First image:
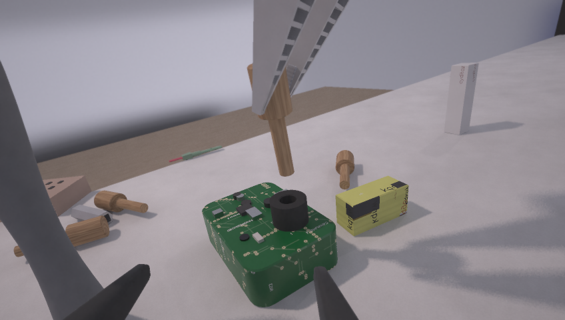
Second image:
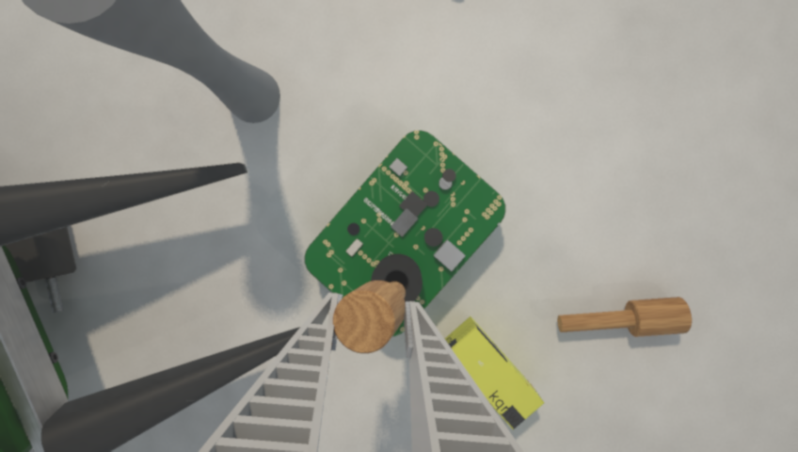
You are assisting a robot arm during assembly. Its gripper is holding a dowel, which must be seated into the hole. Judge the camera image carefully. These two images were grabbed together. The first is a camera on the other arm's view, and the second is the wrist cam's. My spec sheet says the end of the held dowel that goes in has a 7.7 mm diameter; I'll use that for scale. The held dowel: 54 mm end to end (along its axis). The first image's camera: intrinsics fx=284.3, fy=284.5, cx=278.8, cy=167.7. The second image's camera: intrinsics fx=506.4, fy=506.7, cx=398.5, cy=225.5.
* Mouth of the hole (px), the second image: [396, 282]
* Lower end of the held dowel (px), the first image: [286, 172]
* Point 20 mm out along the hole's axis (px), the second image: [395, 290]
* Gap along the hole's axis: 1.6 cm

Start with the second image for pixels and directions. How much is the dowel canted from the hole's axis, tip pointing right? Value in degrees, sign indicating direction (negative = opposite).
6.7

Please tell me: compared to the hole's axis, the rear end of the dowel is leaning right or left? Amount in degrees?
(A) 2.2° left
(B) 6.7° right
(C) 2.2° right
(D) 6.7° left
D
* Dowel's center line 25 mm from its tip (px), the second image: [382, 303]
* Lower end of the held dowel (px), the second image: [394, 292]
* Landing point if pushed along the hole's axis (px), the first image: [290, 199]
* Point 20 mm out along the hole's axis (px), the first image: [283, 164]
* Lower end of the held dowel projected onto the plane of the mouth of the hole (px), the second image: [395, 286]
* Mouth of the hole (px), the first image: [287, 198]

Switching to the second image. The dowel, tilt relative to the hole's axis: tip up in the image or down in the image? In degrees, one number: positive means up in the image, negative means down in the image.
-1.2
